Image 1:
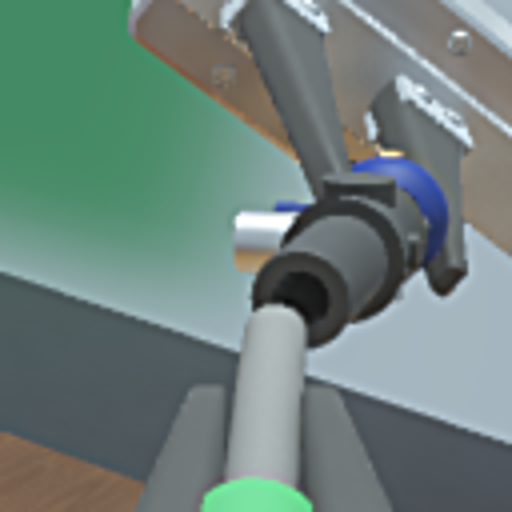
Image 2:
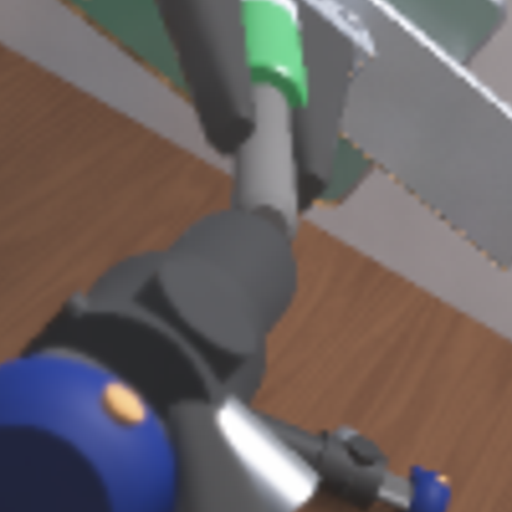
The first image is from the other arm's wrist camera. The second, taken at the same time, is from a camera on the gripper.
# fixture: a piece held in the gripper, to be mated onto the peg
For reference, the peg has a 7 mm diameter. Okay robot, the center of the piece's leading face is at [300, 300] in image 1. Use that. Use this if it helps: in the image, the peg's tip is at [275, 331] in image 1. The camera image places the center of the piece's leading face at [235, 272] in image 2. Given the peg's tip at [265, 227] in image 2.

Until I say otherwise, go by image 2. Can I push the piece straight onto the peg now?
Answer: No. Swing the piece's rear end 13° right and 3° farther from the camera, pivoting on its leading end. Shift the piece 0.0031 m right. Then slide it straight on.
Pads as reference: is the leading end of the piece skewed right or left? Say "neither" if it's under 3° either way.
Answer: right
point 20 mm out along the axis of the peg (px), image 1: [281, 274]
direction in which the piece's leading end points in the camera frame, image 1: [-0.23, 0.22, -0.95]
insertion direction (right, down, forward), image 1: [-0.03, 0.34, -0.94]
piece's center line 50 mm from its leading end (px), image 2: [85, 441]
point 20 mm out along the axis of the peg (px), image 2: [267, 288]
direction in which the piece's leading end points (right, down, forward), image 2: [0.30, -0.30, 0.91]
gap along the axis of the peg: 0.0157 m
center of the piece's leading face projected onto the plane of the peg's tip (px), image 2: [235, 224]
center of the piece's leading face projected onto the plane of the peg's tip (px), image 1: [297, 346]
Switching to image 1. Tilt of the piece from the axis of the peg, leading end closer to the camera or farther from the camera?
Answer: closer
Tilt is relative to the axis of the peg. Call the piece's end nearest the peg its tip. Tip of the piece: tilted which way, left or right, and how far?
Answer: 12° to the left
